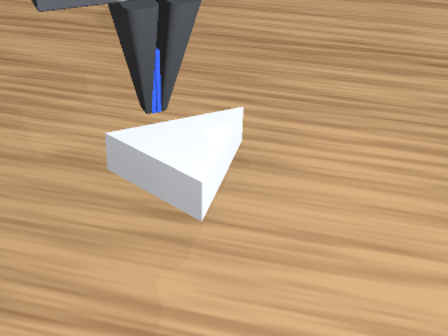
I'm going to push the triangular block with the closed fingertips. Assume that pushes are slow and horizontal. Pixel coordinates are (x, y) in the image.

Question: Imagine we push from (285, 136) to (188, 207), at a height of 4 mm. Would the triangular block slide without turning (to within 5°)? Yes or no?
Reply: No
